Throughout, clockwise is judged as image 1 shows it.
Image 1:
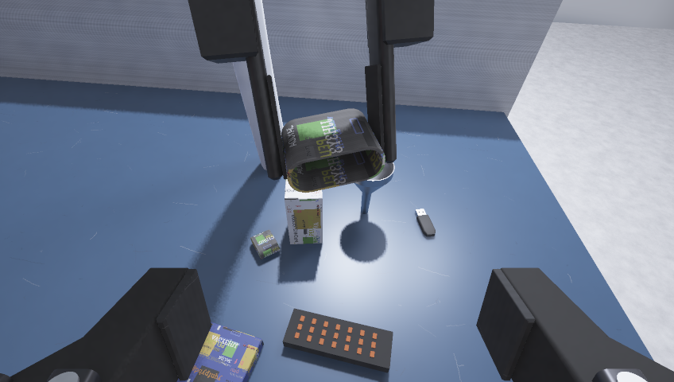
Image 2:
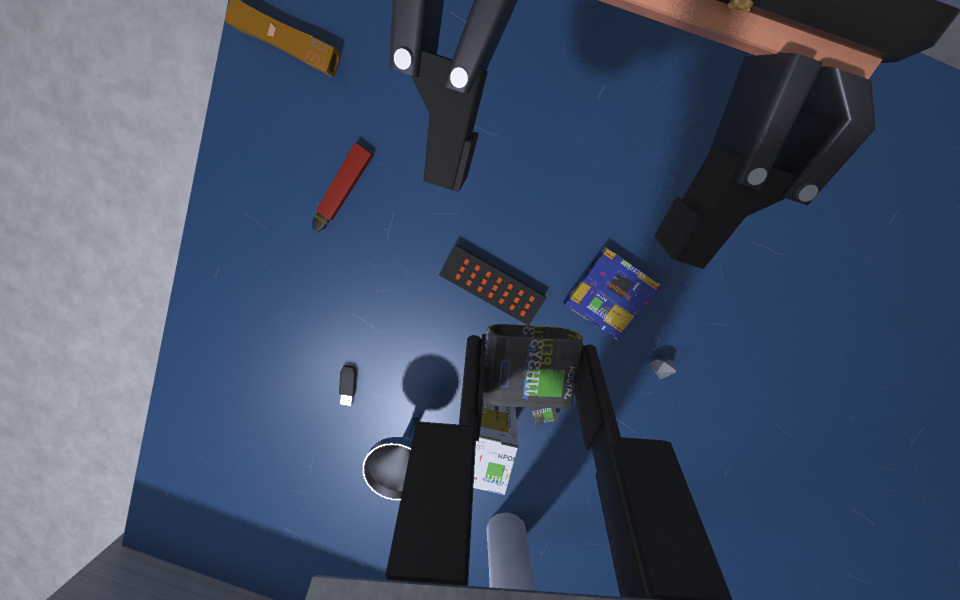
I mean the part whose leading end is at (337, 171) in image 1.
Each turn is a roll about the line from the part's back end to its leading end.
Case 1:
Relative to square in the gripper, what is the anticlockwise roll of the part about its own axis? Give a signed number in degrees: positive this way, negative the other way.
5
